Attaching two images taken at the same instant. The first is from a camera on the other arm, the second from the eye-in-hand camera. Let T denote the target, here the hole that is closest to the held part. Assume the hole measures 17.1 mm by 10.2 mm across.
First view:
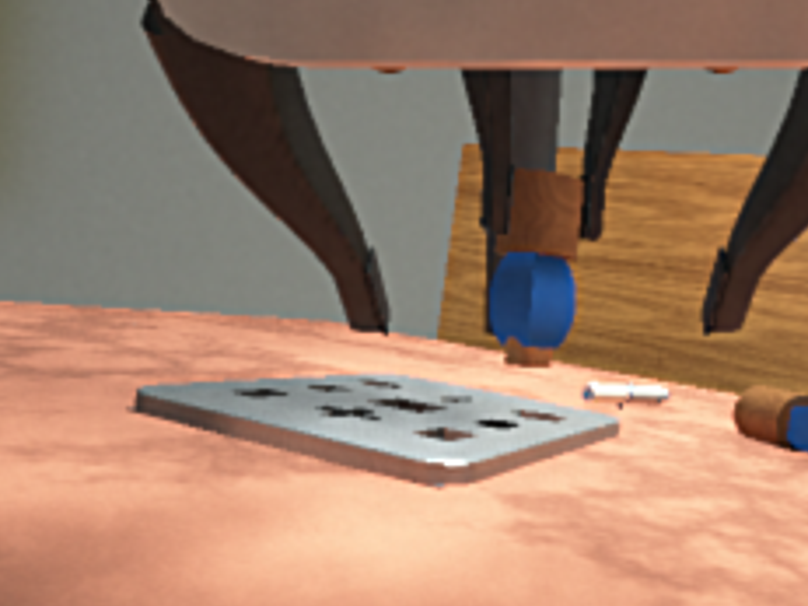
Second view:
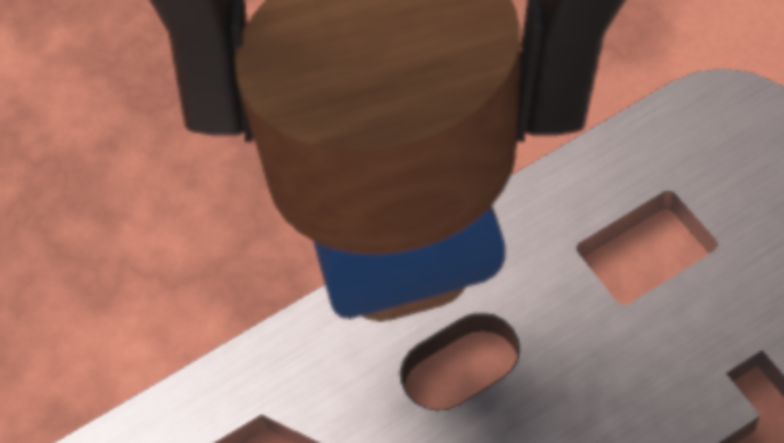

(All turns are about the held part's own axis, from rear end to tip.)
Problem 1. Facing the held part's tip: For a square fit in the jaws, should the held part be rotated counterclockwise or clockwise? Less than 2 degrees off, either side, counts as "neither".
Counterclockwise
